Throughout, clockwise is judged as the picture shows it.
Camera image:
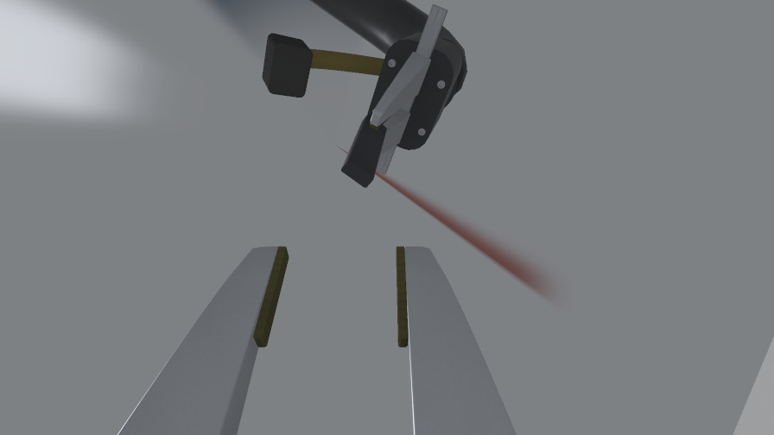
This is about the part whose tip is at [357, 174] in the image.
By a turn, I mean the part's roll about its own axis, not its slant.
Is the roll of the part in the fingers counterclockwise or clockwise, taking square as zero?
Clockwise
